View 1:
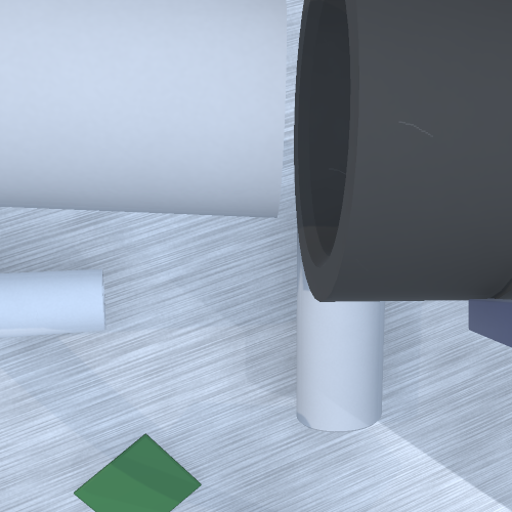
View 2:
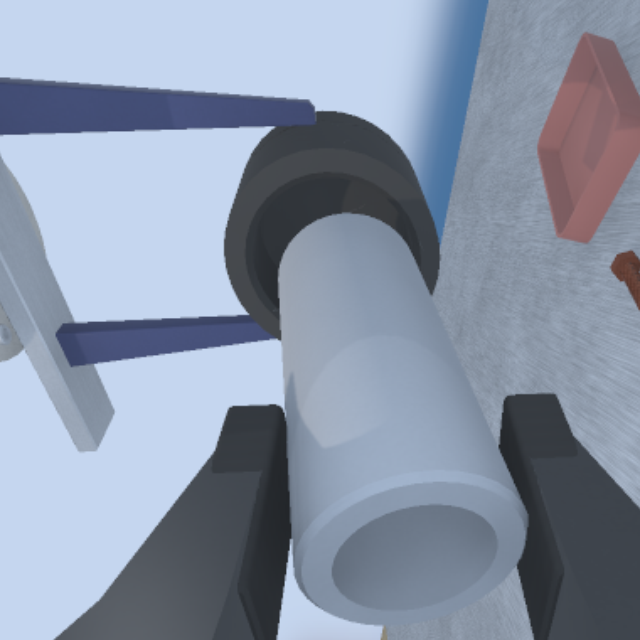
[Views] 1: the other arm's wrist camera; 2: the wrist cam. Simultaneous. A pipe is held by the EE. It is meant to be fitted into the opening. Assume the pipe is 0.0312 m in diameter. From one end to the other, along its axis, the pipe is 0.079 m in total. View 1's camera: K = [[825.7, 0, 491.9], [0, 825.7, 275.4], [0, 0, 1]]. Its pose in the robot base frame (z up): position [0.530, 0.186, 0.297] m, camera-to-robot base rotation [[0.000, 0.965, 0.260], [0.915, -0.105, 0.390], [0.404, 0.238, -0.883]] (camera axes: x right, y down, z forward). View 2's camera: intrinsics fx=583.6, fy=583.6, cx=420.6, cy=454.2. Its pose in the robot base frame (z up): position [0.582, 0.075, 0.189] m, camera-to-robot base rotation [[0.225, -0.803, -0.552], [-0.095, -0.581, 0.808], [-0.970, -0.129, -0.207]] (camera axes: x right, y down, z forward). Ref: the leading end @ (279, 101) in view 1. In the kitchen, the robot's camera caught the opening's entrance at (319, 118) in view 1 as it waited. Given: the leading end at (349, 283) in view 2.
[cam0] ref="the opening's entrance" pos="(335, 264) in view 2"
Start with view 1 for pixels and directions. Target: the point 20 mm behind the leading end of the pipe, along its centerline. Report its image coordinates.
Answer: (116, 88)

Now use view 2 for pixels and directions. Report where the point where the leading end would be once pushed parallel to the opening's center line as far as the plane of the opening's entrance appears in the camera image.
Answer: (348, 273)

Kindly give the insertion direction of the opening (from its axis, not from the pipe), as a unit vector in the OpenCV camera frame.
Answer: [-0.12, -0.66, 0.74]

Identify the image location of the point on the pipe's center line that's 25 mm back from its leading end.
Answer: (363, 341)

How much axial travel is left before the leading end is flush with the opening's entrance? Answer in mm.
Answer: 4.9 mm

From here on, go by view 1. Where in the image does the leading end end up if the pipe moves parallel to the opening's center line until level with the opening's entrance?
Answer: (316, 104)

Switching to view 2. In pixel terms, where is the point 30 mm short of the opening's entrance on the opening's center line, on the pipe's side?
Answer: (337, 330)

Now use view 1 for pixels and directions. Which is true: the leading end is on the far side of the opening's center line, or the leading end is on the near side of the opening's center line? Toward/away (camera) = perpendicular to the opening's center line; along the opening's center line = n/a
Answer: far side

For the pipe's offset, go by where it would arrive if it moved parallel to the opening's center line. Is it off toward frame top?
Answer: Yes

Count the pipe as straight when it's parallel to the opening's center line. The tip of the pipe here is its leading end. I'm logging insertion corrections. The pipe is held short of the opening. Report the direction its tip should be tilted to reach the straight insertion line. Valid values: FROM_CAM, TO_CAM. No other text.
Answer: FROM_CAM

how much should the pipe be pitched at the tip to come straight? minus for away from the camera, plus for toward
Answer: -5°

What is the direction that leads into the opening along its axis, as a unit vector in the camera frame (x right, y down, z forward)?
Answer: [0.93, 0.00, 0.37]

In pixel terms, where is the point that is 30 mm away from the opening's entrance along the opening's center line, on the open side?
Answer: (66, 101)
